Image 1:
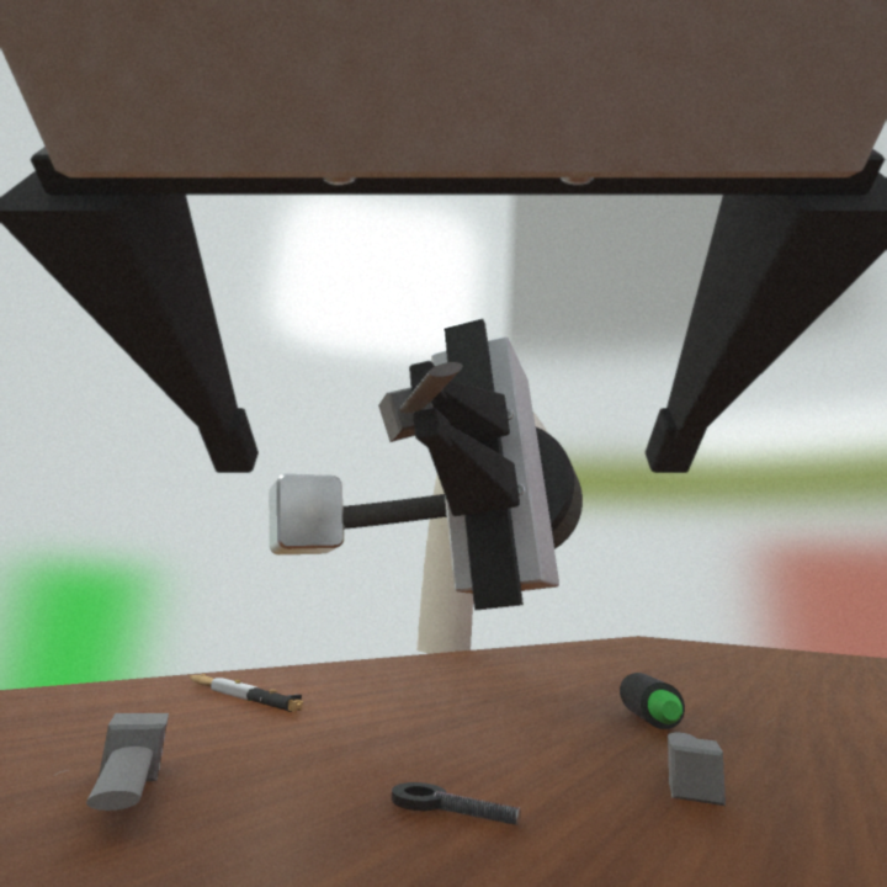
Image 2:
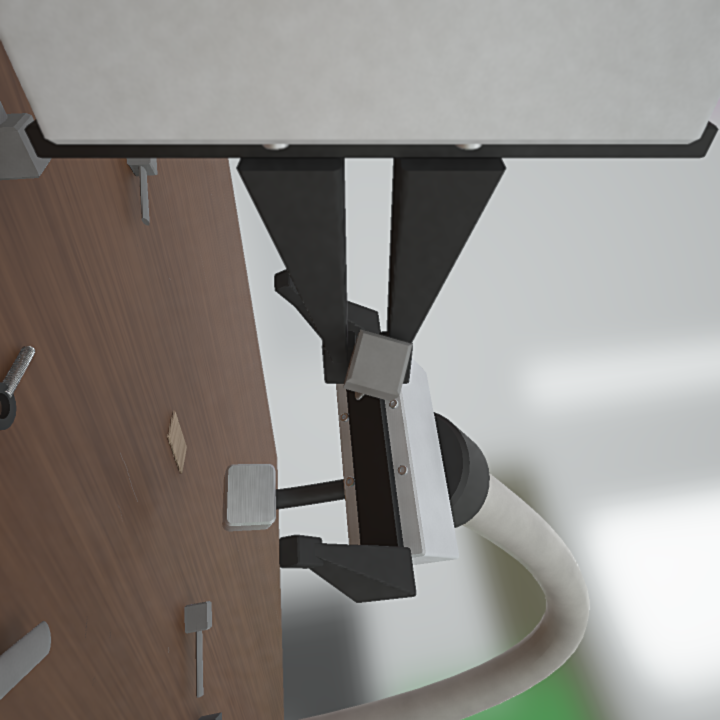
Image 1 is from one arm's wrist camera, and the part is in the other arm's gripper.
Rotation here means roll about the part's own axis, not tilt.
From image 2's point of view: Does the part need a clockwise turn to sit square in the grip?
no
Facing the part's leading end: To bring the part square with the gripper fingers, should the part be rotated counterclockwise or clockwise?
clockwise
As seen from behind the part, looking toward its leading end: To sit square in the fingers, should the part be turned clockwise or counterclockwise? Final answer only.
counterclockwise
